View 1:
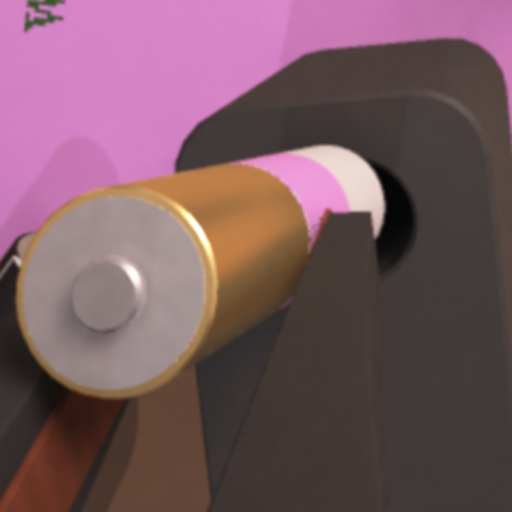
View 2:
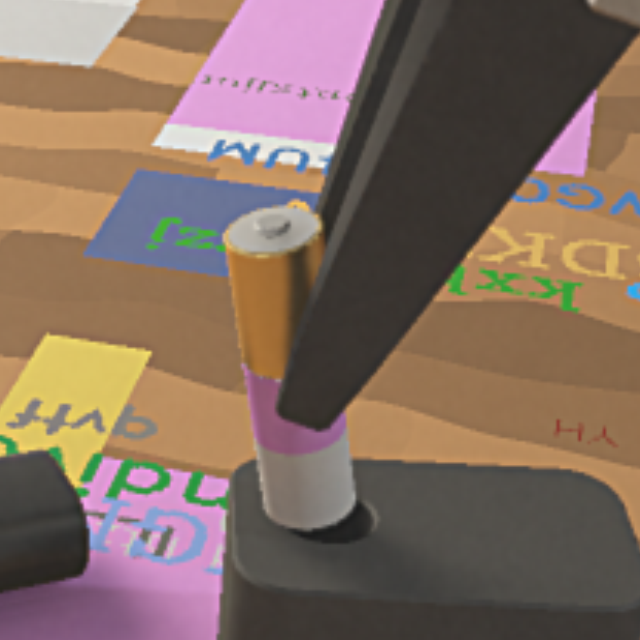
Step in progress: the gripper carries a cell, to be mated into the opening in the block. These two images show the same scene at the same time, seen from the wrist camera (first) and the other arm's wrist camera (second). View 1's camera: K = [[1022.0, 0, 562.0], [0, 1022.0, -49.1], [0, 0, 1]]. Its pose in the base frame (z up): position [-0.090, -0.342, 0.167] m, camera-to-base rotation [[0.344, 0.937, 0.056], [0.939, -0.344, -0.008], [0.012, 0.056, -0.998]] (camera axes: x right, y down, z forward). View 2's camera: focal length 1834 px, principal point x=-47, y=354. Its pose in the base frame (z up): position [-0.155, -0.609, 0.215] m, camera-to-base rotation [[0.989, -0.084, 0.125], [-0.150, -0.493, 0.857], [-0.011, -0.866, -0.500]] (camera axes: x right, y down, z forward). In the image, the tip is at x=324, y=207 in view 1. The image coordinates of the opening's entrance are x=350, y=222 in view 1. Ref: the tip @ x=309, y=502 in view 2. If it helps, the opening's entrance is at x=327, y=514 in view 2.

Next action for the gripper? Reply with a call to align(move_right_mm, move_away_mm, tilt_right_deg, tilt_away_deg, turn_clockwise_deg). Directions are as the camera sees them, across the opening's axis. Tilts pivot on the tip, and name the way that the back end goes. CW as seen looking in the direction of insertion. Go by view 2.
align(2.9, 2.5, 11, 4, 0)
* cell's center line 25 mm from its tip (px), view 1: x=246, y=238
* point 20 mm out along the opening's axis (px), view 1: x=312, y=285
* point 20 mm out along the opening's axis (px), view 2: x=338, y=407
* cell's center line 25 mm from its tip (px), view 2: x=292, y=372
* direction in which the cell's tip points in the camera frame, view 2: [0.21, 0.83, 0.52]
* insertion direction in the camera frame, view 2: [0.01, 0.87, 0.50]
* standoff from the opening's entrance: 4 mm
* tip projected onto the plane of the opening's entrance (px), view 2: x=307, y=520
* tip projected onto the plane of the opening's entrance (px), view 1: x=330, y=198
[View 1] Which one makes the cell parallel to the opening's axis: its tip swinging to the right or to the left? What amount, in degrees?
4° left
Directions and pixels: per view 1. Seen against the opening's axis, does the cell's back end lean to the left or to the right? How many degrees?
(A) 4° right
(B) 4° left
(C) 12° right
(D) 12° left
B
